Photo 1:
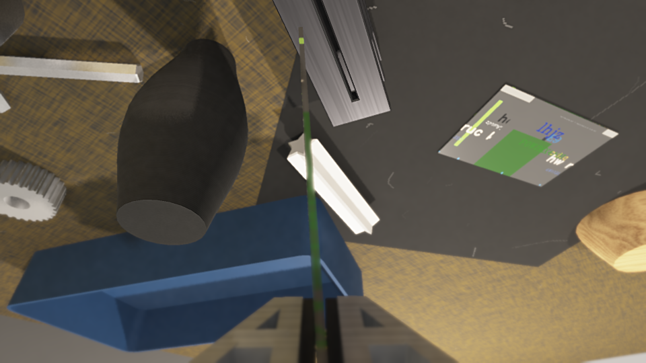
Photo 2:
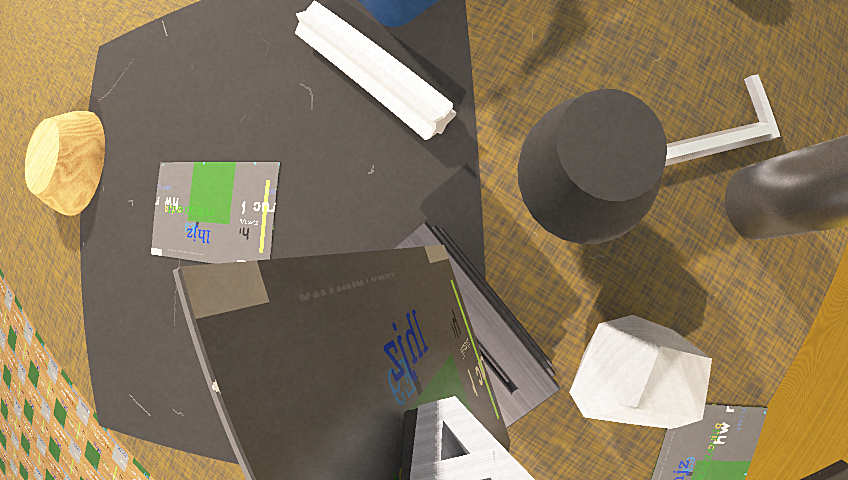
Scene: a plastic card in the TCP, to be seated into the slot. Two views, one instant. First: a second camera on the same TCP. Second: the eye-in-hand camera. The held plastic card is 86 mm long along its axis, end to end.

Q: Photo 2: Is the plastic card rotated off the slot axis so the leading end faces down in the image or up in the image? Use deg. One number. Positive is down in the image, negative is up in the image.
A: -2.1
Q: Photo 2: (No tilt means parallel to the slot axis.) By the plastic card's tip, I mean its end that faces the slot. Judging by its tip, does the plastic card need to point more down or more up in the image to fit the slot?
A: down
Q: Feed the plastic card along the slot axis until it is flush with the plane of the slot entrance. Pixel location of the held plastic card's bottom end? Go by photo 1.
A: (306, 39)
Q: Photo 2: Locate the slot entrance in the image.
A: (465, 330)
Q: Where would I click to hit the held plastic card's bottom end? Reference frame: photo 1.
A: (305, 124)
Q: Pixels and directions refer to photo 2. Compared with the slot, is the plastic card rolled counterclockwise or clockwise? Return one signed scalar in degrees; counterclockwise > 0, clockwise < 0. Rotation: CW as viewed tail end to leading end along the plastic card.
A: -20.4
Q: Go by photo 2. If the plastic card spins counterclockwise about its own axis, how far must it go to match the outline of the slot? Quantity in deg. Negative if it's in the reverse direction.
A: 20.4
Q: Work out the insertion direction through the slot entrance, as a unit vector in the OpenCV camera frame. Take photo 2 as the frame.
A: [0.20, 0.03, 0.98]
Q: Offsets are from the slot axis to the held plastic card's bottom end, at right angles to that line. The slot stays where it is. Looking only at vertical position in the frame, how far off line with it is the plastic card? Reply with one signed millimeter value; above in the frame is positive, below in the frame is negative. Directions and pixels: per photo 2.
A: +2.9 mm
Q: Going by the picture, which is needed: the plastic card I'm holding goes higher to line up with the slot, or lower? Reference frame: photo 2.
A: lower
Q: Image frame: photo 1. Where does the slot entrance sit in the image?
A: (331, 38)
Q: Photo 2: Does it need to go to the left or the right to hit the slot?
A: left
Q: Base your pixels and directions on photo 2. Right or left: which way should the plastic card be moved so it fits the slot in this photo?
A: left
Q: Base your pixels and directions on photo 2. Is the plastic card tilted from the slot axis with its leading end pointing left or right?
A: Right
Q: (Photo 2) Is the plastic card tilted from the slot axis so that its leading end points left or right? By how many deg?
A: Right, 2.5 deg
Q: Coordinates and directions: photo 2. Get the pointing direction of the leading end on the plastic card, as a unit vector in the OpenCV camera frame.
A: [0.25, -0.01, 0.97]
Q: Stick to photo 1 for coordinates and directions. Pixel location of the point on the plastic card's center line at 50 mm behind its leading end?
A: (316, 313)
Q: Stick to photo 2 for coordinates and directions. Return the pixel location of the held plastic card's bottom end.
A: (477, 347)
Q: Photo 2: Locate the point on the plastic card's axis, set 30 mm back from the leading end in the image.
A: (456, 386)
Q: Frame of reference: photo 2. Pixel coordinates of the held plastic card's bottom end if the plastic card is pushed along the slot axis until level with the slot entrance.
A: (487, 322)
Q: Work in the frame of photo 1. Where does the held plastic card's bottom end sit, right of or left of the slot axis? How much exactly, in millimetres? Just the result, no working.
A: Left, 8.2 mm
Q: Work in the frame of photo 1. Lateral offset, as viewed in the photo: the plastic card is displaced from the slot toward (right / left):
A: Left
